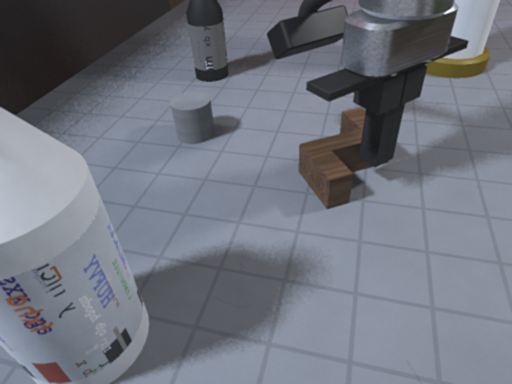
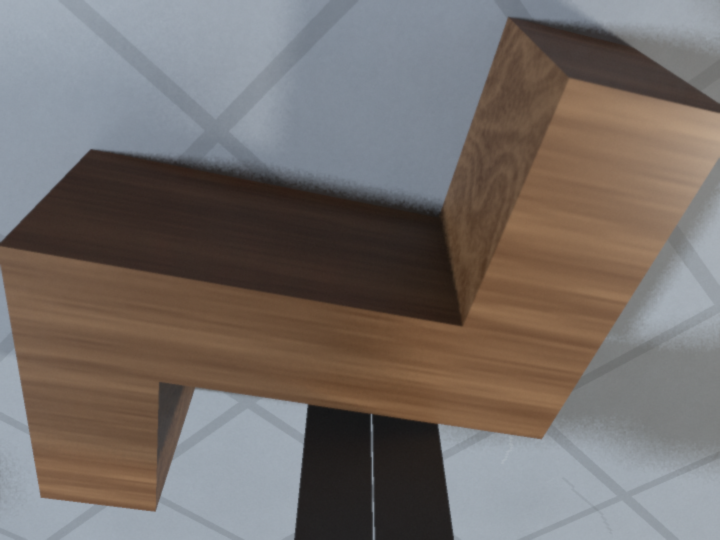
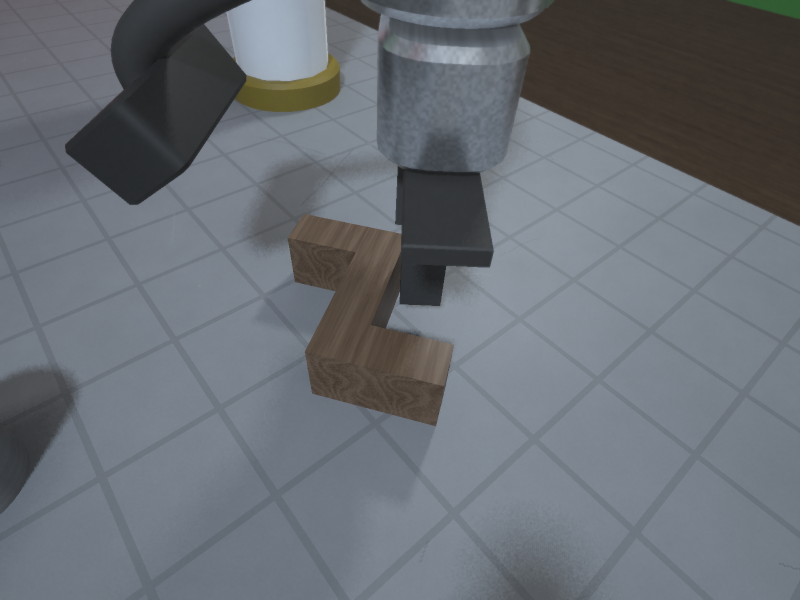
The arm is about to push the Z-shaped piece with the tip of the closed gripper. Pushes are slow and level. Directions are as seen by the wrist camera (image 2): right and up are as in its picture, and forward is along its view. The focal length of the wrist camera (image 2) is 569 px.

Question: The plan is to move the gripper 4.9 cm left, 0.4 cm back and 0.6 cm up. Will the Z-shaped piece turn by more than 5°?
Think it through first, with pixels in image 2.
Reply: The push goes from [371, 418] to [79, 387].
In image 2, it goes mostly left.
The center of mass is at [312, 291]. Projected to the push's height, it's at [310, 310].
The push's line passes below the center of mass.
Pushing left, below the center of mass, turns it clockwise.
Answer: Yes.
